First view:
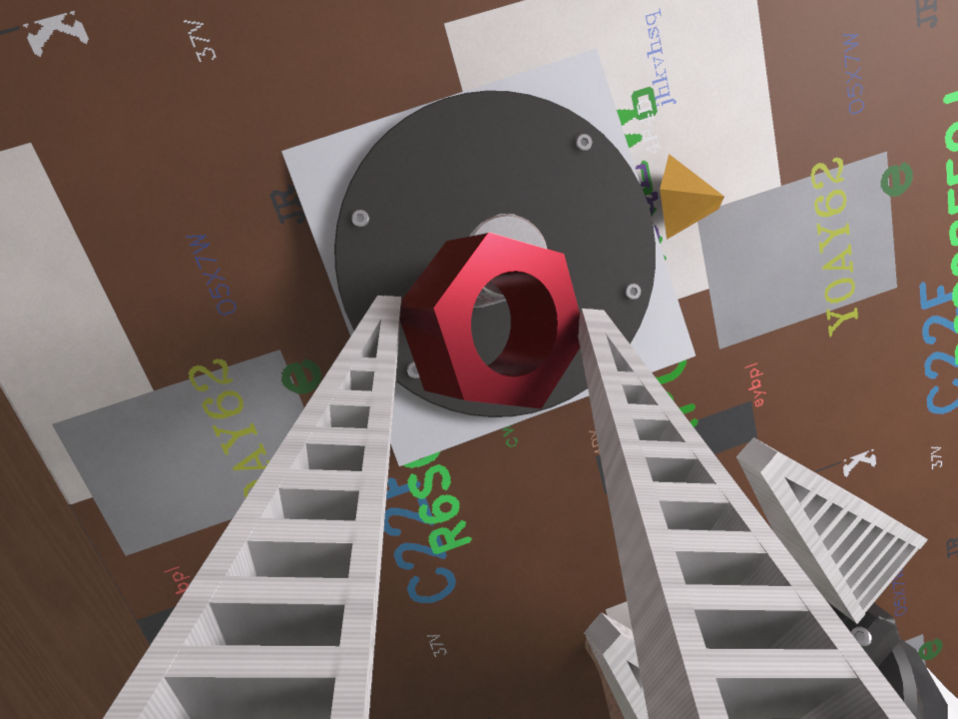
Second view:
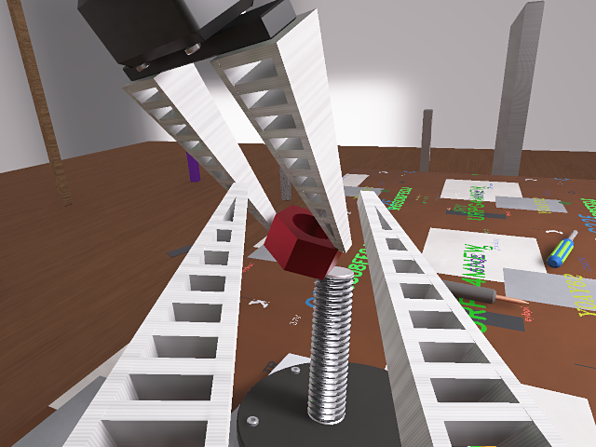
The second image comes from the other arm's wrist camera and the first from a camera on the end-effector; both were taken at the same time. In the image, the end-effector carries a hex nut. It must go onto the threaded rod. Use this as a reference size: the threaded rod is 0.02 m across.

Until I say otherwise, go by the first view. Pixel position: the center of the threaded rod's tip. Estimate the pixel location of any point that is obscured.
(507, 255)
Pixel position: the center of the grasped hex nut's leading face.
(471, 322)
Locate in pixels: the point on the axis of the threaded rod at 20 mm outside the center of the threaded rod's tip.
(522, 244)
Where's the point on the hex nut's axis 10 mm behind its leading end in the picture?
(496, 323)
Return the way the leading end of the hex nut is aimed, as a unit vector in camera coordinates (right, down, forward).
[-0.53, -0.07, 0.85]
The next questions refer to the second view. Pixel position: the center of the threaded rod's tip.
(334, 270)
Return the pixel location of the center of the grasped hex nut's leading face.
(300, 255)
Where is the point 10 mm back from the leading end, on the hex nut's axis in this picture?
(308, 238)
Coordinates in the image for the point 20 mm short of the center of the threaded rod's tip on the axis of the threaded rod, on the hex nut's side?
(336, 230)
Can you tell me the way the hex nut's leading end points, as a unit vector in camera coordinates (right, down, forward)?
[-0.35, 0.83, 0.43]
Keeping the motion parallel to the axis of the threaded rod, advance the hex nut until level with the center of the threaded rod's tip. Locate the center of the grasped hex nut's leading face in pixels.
(299, 272)
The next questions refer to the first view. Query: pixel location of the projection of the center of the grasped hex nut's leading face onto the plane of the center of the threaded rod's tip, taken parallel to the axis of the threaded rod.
(468, 322)
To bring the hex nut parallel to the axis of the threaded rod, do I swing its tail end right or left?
Left
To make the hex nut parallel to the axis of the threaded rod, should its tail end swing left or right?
Left
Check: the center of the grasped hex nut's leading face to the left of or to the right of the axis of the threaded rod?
Left
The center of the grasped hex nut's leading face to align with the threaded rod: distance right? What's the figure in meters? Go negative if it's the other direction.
+0.009
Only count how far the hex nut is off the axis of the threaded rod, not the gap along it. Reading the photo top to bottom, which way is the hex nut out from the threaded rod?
Toward the bottom
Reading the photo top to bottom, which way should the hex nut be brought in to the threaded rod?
Toward the top
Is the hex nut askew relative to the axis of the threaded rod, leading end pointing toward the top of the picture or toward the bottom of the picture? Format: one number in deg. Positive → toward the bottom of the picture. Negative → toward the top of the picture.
-1
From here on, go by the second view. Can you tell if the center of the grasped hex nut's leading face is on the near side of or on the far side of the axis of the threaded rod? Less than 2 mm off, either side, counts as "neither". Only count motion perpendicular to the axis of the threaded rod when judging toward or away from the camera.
Near side
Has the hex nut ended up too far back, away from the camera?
No
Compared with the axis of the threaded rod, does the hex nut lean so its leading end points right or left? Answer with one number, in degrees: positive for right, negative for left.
-19
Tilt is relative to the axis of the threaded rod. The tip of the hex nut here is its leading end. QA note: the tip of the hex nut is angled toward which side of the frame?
Left
